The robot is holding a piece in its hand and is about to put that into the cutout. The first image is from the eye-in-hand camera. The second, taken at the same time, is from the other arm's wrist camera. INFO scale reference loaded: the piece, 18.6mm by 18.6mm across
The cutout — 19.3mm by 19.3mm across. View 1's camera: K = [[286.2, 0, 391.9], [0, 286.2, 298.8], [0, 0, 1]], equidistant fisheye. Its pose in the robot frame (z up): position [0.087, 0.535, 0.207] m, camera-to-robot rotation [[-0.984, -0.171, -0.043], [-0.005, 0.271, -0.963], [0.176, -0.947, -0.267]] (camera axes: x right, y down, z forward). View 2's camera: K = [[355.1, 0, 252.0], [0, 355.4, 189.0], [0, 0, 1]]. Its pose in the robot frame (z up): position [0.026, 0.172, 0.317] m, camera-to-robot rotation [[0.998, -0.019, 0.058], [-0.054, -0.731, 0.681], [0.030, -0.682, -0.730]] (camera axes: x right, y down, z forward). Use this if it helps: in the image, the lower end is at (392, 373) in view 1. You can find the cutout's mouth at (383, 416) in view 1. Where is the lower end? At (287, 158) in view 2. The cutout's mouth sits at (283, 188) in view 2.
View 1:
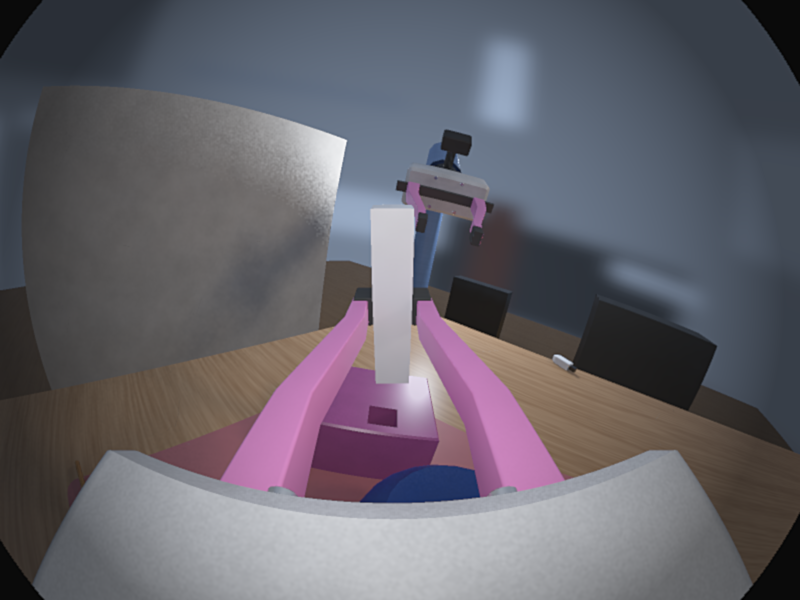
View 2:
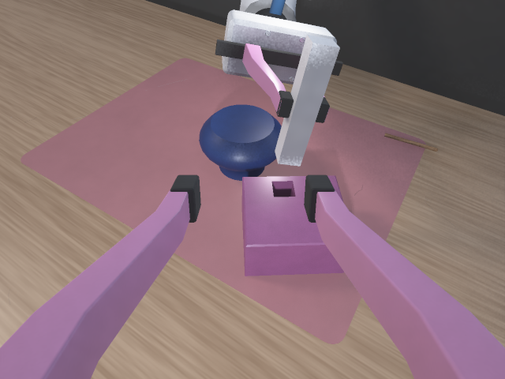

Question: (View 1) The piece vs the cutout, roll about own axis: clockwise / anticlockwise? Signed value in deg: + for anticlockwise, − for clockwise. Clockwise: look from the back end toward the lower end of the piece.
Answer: 1
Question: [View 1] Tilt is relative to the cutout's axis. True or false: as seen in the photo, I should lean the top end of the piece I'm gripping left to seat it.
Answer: False
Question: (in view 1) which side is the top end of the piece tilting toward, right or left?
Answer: left
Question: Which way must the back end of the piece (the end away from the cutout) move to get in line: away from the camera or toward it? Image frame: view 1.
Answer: Away from the camera
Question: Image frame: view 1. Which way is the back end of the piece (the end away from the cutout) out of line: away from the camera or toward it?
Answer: Toward it
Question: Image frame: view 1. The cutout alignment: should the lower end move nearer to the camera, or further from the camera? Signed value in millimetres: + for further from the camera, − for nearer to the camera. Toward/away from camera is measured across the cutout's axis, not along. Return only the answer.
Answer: 1.5
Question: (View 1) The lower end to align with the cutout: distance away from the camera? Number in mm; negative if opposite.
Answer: 1.5
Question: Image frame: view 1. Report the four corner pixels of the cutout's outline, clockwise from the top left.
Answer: (369, 405), (397, 409), (397, 427), (367, 423)
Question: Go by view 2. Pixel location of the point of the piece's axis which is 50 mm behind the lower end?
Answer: (304, 102)
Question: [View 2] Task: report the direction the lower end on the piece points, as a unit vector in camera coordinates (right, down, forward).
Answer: [-0.19, 0.78, 0.60]
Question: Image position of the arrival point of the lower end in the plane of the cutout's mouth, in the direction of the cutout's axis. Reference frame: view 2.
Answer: (283, 187)
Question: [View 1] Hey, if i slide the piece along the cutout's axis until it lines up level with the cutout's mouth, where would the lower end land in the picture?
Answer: (382, 417)
